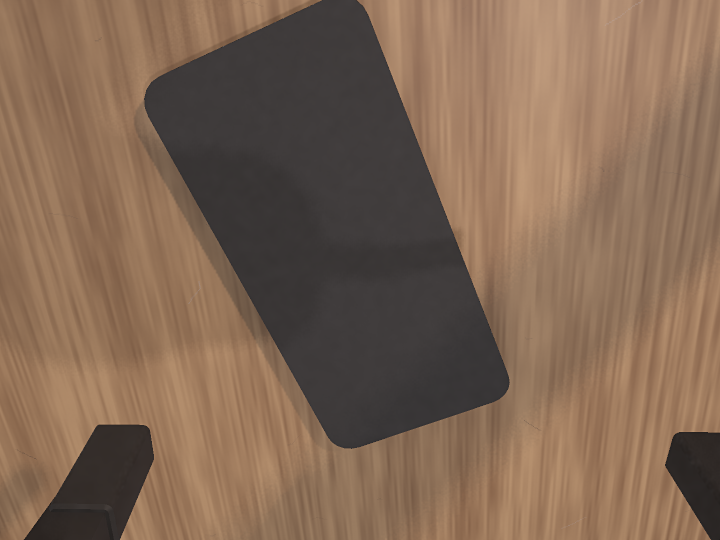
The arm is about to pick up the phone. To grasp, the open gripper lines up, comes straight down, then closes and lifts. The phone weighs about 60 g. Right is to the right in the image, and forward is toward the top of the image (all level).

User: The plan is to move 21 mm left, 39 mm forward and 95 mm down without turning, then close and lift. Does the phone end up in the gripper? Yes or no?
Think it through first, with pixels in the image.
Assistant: Open fingertips: [157, 104] and [472, 109]
Their height above the table: 5 mm
Way in: a finger hits the phone at [145, 107].
Answer: No
